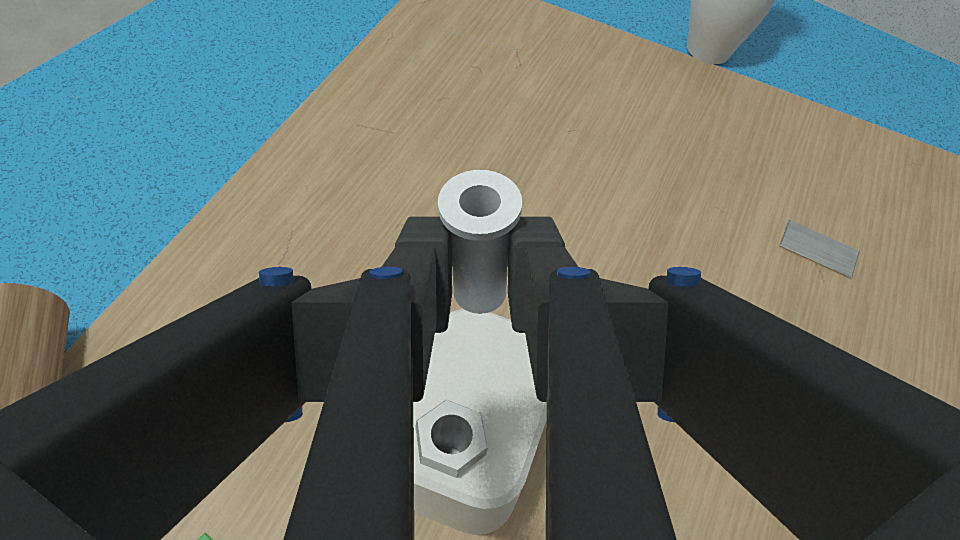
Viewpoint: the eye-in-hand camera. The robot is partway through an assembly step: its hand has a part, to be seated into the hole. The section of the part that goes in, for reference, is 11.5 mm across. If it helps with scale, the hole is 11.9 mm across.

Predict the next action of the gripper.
Tilt the part's back end 5.7° right, pivoting on its leading end. Shift the part 1 mm left and 7 mm closer to the camera. Then push it straight in.
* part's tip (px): (479, 291)
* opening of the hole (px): (451, 434)
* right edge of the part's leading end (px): (506, 294)
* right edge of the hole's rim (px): (472, 437)
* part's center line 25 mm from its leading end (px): (479, 217)
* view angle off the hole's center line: 22.8°
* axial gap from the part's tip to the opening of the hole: 64 mm
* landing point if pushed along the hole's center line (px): (458, 413)
